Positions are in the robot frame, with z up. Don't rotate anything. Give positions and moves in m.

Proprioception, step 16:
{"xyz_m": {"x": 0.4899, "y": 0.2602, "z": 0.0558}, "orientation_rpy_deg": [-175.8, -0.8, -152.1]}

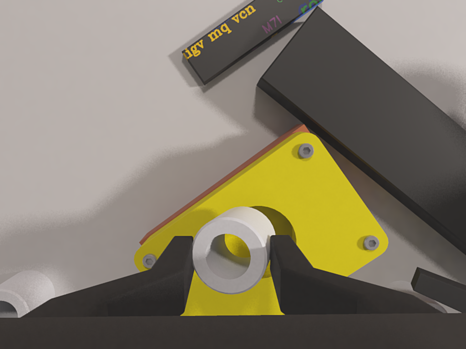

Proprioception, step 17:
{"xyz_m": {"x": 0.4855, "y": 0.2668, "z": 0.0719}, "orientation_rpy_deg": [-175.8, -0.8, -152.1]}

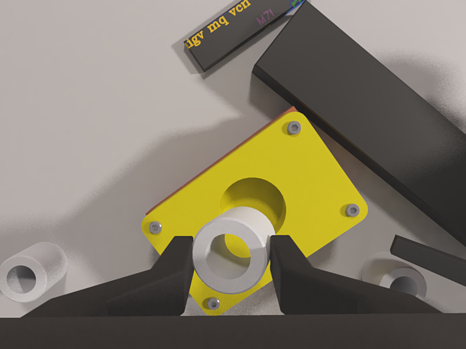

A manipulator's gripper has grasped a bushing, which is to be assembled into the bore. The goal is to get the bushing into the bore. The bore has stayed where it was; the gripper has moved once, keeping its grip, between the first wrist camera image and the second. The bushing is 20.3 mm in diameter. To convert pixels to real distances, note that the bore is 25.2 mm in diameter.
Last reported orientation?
[-175.8, -0.8, -152.1]
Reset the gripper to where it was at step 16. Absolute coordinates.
{"x": 0.4899, "y": 0.2602, "z": 0.0558}
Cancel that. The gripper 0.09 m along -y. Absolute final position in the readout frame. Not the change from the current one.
{"x": 0.4855, "y": 0.1768, "z": 0.0719}
